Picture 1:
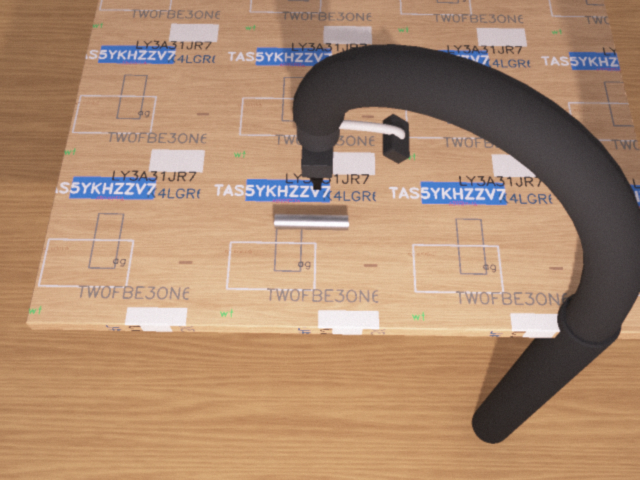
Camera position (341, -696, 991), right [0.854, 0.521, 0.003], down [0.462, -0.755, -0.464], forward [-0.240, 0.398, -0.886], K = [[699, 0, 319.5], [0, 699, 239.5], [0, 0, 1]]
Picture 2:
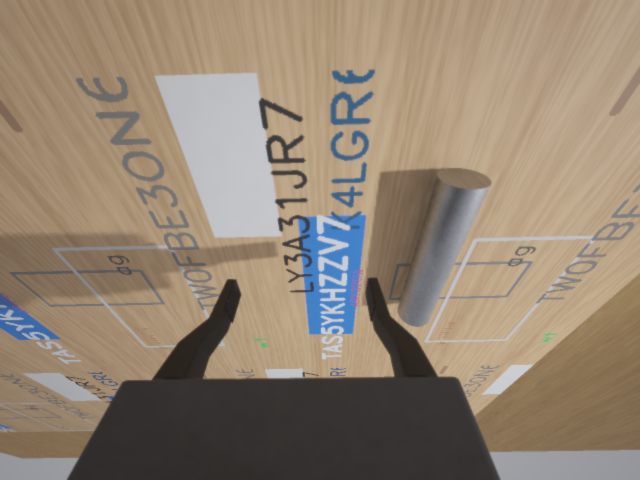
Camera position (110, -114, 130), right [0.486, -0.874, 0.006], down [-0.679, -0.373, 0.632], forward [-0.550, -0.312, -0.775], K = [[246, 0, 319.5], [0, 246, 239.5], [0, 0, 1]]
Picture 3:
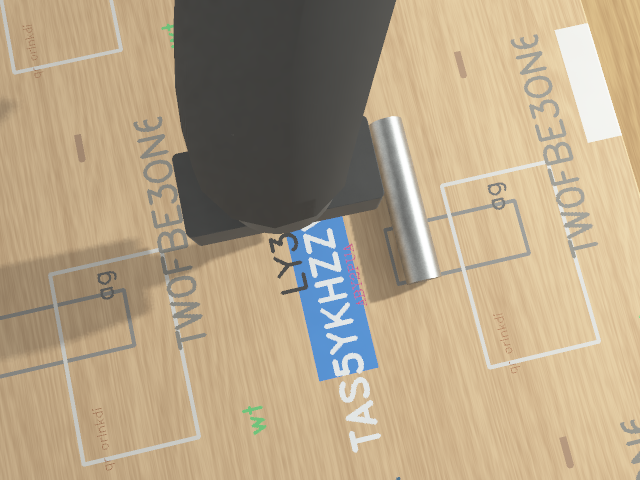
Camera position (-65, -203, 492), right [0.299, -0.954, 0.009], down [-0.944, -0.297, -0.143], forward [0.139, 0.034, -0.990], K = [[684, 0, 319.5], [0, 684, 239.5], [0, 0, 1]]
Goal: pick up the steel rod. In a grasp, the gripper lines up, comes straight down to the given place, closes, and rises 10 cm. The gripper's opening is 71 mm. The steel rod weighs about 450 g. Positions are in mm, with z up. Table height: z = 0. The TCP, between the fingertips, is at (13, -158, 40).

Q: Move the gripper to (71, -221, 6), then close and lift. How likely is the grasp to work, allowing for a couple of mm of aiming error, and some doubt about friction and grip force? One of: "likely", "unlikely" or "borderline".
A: likely
